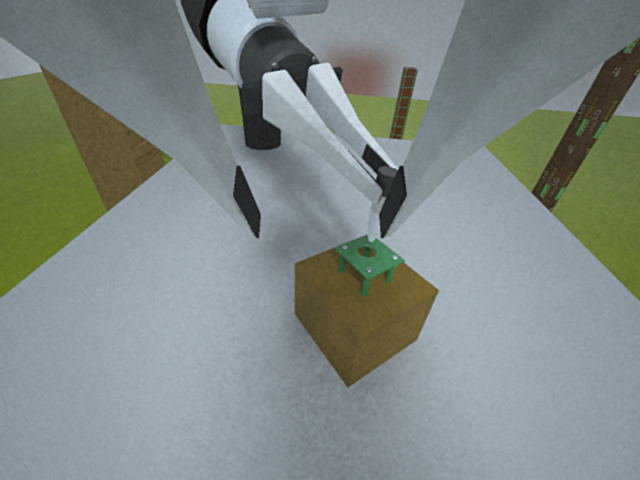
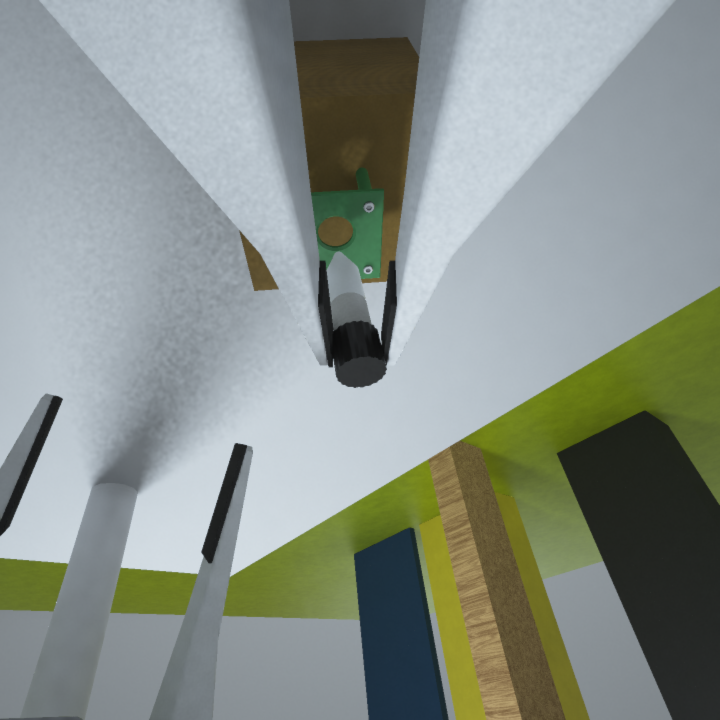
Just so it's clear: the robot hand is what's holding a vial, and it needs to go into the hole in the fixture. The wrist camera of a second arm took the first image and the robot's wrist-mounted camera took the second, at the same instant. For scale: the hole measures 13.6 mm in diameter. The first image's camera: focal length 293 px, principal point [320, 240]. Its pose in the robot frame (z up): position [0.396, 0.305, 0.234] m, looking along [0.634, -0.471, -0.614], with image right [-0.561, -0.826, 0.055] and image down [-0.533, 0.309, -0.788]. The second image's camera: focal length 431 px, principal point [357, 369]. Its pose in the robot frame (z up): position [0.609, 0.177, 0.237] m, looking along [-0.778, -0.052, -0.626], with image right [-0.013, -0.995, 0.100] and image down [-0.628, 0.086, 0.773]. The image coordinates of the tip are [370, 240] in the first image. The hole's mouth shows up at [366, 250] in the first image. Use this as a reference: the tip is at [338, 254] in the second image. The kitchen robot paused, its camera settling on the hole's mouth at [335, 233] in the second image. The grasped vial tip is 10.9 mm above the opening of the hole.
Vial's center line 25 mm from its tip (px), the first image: [378, 212]
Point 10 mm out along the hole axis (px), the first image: [368, 240]
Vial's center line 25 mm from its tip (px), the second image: [347, 301]
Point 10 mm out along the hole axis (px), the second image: [337, 249]
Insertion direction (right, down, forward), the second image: [-0.10, -0.77, 0.63]
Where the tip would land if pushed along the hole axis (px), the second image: [336, 237]
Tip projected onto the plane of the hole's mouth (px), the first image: [368, 251]
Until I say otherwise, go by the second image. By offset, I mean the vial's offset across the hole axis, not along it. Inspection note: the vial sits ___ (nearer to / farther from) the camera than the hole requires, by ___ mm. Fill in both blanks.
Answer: Farther from, 1.8 mm
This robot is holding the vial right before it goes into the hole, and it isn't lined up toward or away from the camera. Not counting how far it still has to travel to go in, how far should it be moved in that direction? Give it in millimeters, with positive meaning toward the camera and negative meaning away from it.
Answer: +1.8 mm
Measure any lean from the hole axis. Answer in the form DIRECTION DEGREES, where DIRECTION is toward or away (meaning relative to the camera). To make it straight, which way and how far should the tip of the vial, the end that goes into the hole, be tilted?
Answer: away 2.4
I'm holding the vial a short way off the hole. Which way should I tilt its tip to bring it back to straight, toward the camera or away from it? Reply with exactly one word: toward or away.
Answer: away
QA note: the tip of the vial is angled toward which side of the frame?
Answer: Left
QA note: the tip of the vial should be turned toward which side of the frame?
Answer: Right
